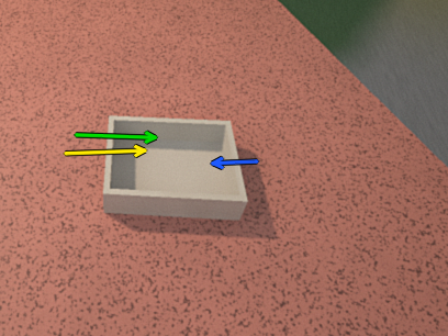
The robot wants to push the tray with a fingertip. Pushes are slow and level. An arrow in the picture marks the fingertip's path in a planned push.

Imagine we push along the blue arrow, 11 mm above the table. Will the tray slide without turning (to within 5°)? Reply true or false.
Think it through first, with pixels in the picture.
The push goes from [256, 161] to [213, 163].
In the picture, it goes mostly left.
The center of mass is at [169, 167].
The push's line passes through the center of mass.
Pushing left, through the center of mass, slides it with almost no turn.
Answer: true
